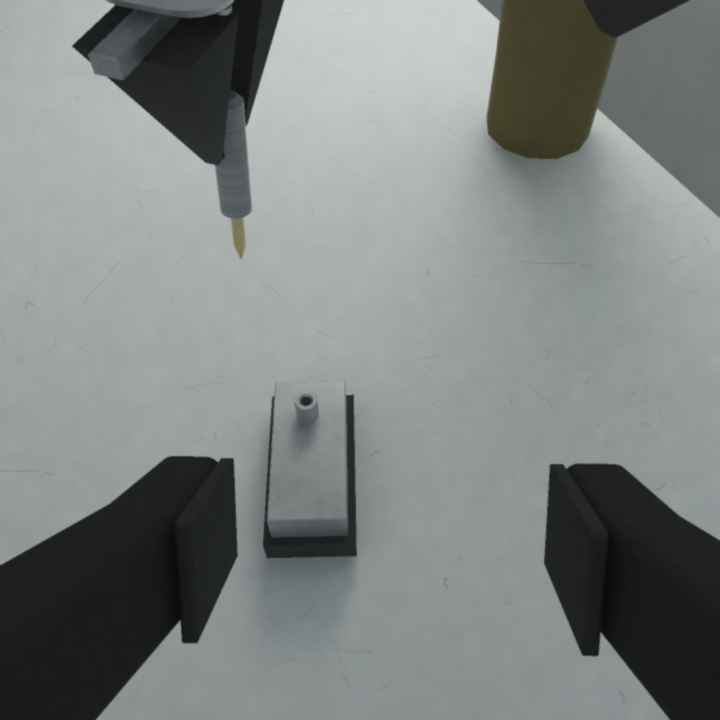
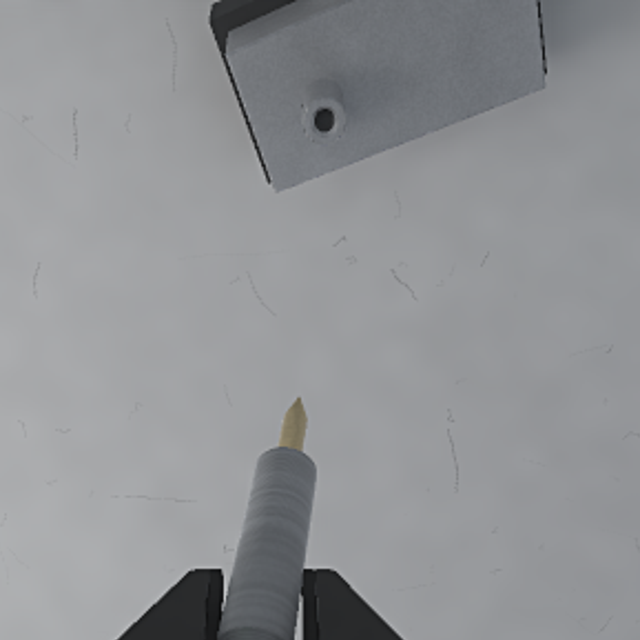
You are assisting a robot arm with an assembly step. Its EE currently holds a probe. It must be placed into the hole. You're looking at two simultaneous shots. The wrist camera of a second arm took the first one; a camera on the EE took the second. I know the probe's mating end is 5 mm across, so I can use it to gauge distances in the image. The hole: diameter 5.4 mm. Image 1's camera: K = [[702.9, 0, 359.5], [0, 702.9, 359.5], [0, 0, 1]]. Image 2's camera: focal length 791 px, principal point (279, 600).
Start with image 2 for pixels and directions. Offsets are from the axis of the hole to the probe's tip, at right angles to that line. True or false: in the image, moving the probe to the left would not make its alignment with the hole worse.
False
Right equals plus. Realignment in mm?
10 mm
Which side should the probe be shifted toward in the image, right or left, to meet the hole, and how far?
Right, 10 mm
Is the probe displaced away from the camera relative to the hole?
Yes
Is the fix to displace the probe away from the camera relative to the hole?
No
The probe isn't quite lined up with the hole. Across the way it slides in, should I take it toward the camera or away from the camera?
toward
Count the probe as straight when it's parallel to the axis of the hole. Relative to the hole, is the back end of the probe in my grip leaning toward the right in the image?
No
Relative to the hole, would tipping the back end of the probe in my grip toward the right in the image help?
Yes
